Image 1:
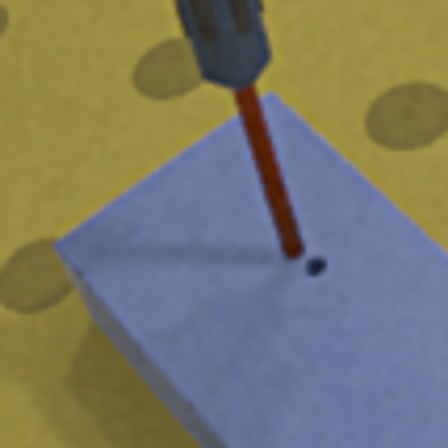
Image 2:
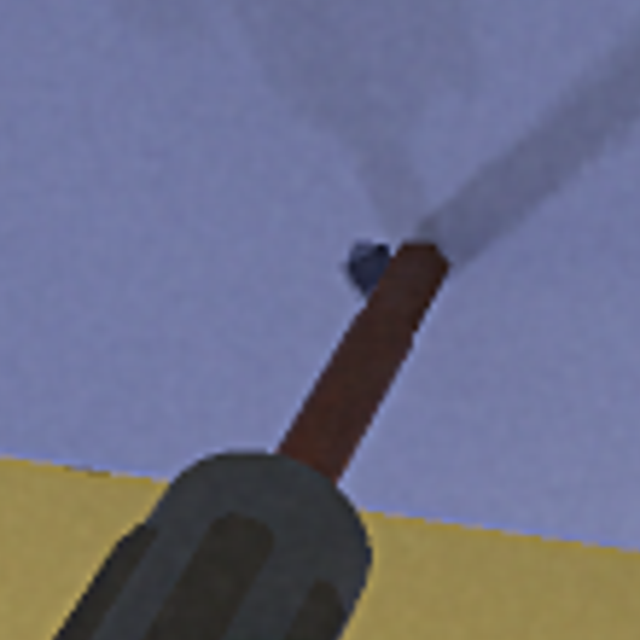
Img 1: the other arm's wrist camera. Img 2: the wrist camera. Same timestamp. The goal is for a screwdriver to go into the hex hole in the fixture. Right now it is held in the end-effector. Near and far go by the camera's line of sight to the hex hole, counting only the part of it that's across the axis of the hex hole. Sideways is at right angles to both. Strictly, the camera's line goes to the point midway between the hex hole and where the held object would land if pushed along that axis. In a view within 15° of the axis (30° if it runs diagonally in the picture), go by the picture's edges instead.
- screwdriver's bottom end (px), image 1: x=295, y=254
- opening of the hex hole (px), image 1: x=314, y=266
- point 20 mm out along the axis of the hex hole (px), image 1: x=285, y=184
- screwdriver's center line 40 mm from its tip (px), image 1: x=227, y=35
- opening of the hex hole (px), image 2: x=371, y=270
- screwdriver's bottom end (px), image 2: x=421, y=264
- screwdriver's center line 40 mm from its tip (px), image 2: x=235, y=594
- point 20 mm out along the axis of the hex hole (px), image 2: x=191, y=367
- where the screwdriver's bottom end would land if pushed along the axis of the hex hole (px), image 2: x=426, y=261
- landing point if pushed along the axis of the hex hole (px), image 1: x=295, y=256

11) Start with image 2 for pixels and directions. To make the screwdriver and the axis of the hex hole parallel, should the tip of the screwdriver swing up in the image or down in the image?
down

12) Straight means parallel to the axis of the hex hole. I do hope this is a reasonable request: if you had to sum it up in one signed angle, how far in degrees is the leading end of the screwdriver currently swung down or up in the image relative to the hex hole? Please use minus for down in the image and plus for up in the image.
+14°

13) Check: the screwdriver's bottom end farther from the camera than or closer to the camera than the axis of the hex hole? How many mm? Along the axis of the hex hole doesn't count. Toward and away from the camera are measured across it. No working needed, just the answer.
closer, 3.8 mm

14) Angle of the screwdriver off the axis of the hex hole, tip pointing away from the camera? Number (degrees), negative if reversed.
9

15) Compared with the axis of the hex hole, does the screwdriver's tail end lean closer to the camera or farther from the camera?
closer
